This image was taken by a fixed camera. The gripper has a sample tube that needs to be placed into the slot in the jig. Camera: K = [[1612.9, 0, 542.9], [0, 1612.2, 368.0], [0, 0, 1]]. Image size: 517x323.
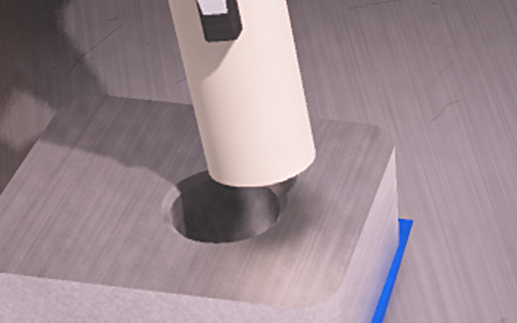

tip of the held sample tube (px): (262, 164)
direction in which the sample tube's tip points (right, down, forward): [0.10, 0.83, 0.55]
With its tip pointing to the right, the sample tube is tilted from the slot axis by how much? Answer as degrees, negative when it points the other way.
5
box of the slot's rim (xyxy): [168, 172, 279, 238]
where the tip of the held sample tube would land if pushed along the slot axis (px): (266, 191)
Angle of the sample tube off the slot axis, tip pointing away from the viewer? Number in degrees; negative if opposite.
-10
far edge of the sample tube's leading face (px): (260, 144)
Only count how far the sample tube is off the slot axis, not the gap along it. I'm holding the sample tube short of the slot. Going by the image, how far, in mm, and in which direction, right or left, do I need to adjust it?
11.4 mm, left
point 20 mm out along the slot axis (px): (215, 142)
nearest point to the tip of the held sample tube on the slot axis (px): (220, 177)
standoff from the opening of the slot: 8.7 mm
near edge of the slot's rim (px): (228, 237)
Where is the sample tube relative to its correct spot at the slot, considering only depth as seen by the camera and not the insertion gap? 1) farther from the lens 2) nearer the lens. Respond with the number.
1
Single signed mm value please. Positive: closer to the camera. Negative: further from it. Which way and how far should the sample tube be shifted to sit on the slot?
3.9
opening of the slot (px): (224, 204)
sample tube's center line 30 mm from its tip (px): (240, 59)
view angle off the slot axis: 53°
